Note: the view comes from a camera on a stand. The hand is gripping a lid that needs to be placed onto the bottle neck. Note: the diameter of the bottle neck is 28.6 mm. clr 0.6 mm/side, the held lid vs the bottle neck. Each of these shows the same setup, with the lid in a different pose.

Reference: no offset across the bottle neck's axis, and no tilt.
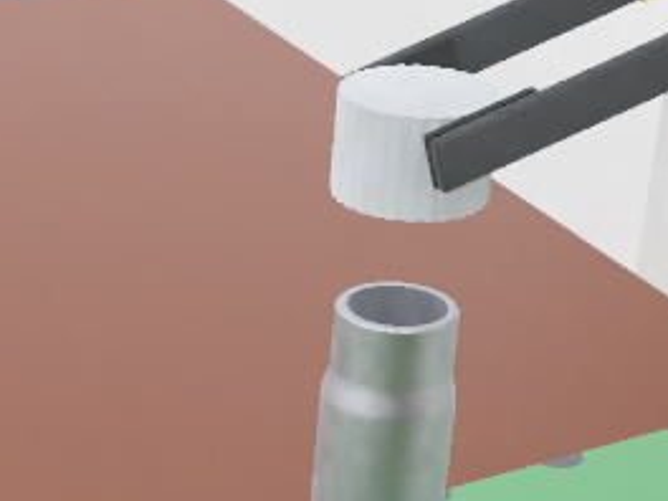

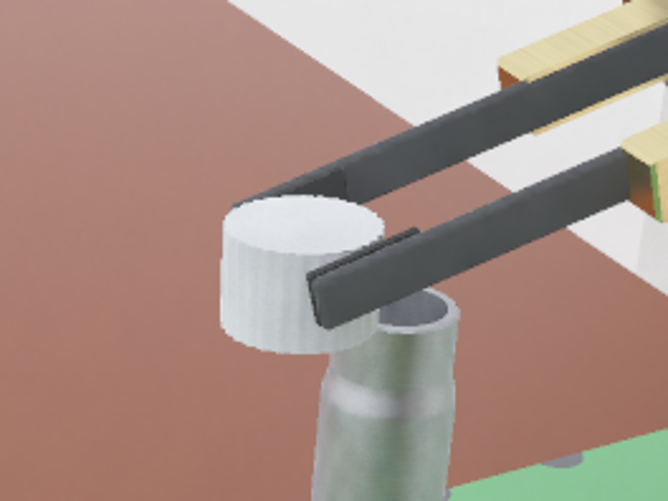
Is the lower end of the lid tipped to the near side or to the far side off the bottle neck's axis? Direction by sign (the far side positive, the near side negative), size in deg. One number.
0

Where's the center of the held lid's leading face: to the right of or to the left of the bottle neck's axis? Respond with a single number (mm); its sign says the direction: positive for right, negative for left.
-22.0

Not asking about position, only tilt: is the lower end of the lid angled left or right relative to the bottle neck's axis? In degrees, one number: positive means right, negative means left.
2

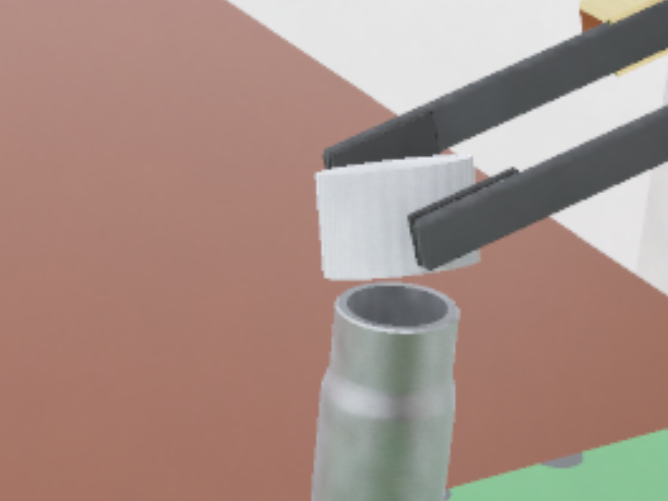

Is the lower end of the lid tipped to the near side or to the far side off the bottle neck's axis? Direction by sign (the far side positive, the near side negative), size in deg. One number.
-16

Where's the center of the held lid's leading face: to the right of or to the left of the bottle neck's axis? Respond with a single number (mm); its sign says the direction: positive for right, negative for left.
0.1

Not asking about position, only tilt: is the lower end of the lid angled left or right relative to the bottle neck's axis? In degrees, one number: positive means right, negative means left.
10

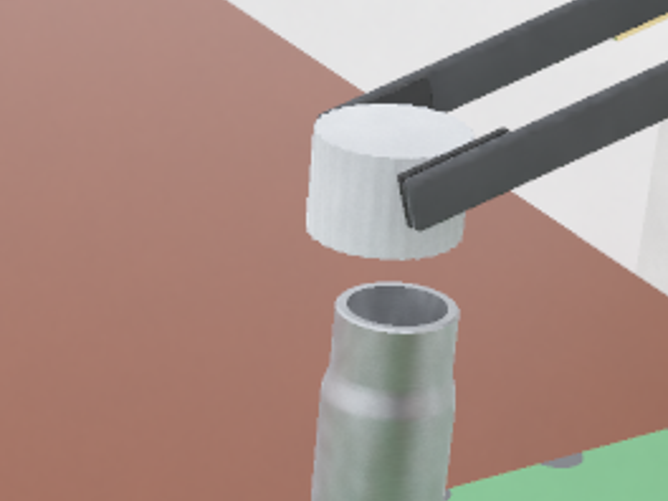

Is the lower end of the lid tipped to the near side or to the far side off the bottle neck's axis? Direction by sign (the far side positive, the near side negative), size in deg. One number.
0

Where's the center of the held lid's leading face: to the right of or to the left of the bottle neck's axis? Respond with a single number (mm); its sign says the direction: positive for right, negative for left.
-4.7

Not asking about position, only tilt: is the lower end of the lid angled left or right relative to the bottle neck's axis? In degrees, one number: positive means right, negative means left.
0

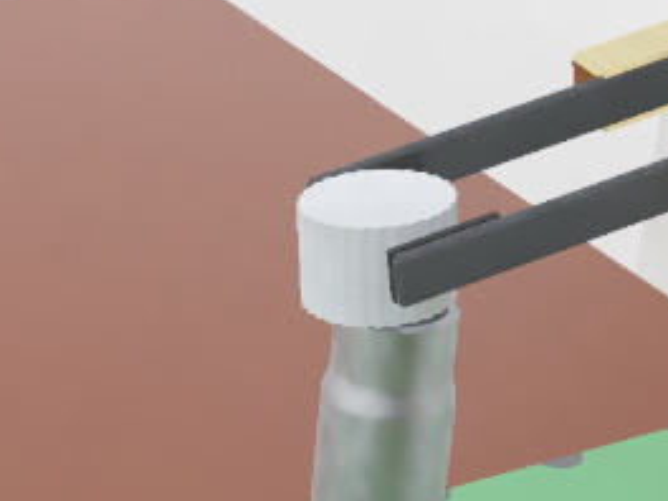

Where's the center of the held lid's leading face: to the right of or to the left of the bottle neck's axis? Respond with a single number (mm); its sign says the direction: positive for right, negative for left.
-4.3

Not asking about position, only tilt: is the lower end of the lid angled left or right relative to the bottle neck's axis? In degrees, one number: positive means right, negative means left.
7

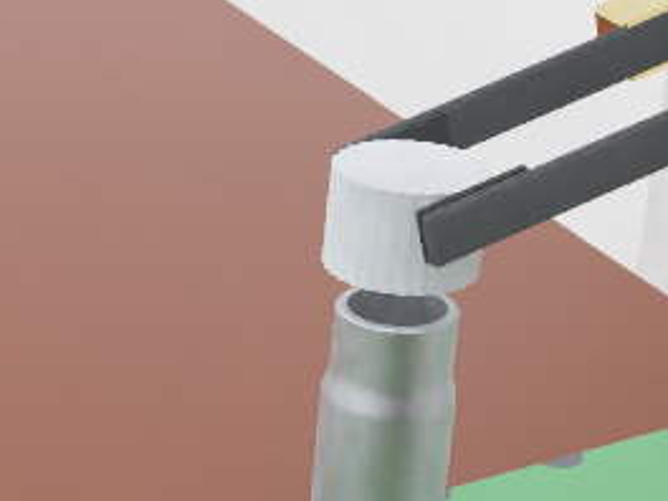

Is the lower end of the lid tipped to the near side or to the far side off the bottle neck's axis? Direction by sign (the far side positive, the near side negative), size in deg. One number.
-1

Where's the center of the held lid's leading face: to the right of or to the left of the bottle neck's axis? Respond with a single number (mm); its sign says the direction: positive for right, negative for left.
-0.3

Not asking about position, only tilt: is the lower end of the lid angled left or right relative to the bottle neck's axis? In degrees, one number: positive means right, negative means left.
-1

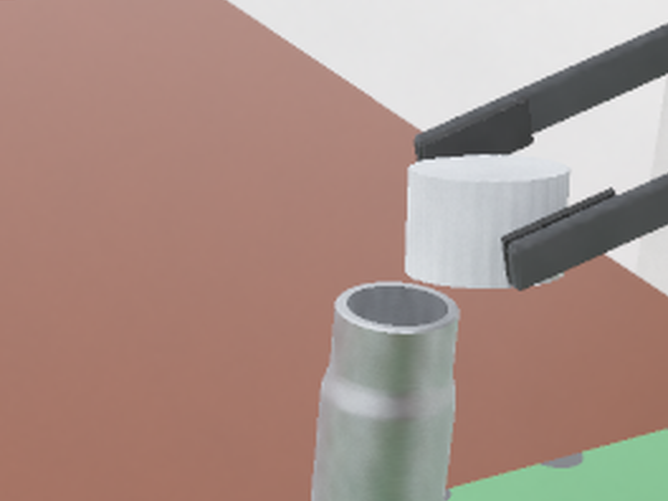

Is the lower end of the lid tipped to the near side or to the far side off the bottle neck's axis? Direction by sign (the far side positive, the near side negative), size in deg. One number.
-10

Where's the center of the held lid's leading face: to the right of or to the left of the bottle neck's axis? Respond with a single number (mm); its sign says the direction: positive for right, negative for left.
18.7

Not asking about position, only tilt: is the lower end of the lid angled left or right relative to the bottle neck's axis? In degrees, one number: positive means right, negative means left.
4
